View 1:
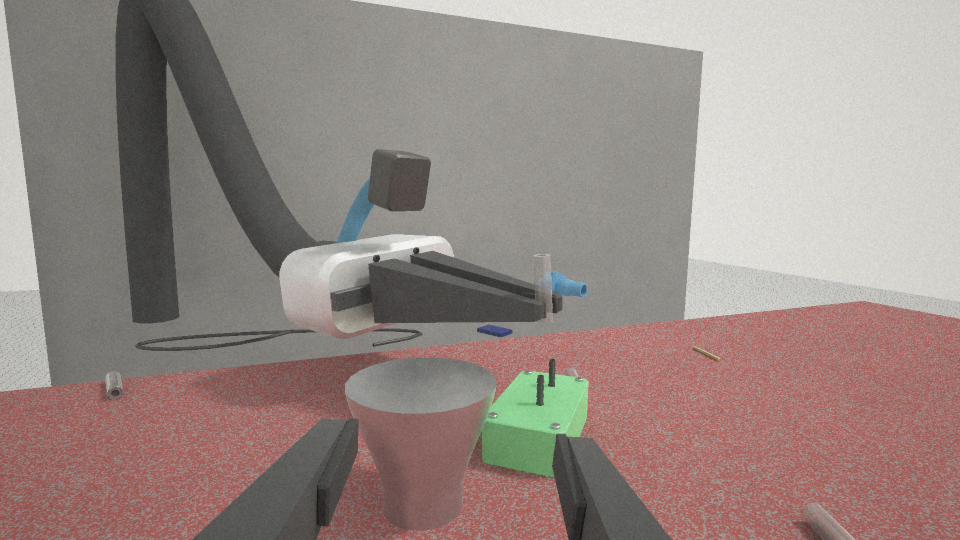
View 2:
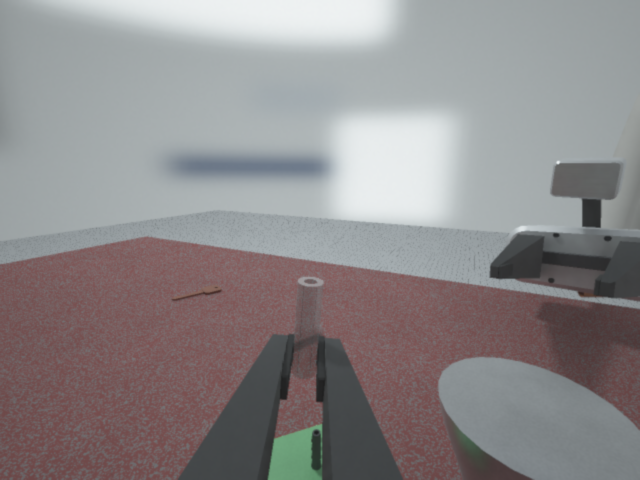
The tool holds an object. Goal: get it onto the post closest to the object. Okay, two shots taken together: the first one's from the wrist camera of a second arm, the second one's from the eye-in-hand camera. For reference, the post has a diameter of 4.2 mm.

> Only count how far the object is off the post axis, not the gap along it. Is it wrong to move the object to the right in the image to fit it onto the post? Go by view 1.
Yes
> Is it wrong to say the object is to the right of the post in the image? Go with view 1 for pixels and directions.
No
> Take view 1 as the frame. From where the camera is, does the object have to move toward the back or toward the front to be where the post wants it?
front
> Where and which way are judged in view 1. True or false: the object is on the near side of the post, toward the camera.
False
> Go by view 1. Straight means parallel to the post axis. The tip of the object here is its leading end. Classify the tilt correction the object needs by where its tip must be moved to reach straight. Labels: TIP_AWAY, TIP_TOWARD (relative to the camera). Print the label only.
TIP_TOWARD
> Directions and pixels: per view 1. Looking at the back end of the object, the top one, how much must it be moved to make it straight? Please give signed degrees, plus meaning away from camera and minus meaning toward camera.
+3°
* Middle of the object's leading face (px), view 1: [544, 321]
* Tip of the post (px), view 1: [540, 375]
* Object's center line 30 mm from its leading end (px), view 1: [542, 265]
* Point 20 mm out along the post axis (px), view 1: [541, 339]
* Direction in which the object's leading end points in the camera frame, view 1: [0.06, 0.98, 0.18]
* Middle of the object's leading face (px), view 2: [303, 371]
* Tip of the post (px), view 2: [316, 432]
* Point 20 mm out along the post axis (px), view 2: [316, 388]
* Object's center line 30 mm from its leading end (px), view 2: [309, 295]
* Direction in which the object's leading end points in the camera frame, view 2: [-0.08, 0.97, 0.24]
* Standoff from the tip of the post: 28.4 mm
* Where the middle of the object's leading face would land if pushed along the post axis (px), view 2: [304, 436]
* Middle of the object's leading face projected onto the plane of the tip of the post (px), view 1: [543, 372]
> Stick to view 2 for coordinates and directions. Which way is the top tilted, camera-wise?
Toward the camera.
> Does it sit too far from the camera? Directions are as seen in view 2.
No.
